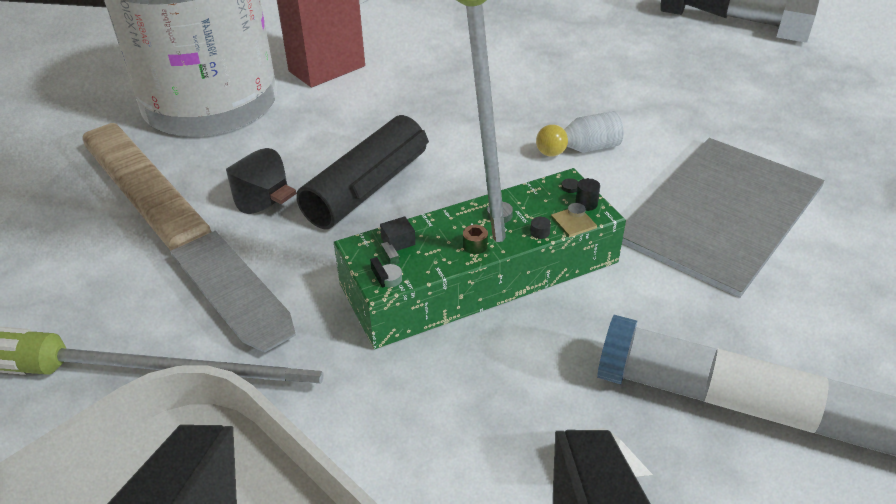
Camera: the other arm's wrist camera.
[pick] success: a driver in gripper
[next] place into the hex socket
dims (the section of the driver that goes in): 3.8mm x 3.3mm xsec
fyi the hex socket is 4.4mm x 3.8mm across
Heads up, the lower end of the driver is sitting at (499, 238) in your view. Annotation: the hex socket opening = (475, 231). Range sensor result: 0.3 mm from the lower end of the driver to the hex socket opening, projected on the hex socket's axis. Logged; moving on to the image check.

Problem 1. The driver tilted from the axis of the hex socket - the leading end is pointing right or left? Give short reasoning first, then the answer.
Leading end at (499, 238)
50 mm back along its center line: (484, 96)
If it were straight, that would be at (505, 87)
The difference has a component of 21.0 px left
At about 4.04 px/mm, that's 21.0 / 4.04 = 5.2 mm
Its upper end leans asin(5.2 / 50) = 6° that way, so its leading end points right
=> Right

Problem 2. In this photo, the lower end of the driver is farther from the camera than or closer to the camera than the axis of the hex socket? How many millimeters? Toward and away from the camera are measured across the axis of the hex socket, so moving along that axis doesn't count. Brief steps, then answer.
Leading end at (499, 238), hex socket at (475, 231)
Gap along the axis ≈ 0.3 mm
Pushed straight in, it lands at (499, 239)
Its miss has a component of 6.7 px closer to the camera
Scale that way ≈ 2.24 px/mm
Offset = 6.7 / 2.24 = 3.0 mm
=> 3.0 mm closer

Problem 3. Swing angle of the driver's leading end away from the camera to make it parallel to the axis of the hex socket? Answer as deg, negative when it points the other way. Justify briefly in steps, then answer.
If it were straight, the driver would be seen about 49° from end-on
It's seen about 45° from end-on
Its upper end leans 49 - 45 = 4° closer to the camera, so its leading end points farther from the camera
=> -4

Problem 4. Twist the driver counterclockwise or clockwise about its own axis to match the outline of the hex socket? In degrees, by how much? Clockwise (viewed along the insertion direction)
Unclear from this view: probably between 14° clockwise and 15° counterclockwise. I'd look again from closer, or from another side.

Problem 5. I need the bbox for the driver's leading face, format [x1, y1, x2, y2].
[493, 234, 505, 242]

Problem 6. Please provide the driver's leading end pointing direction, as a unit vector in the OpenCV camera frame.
[0.12, 0.69, 0.72]

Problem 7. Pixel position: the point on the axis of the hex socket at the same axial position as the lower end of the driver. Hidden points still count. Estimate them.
(475, 231)

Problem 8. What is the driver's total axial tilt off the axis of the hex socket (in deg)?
7
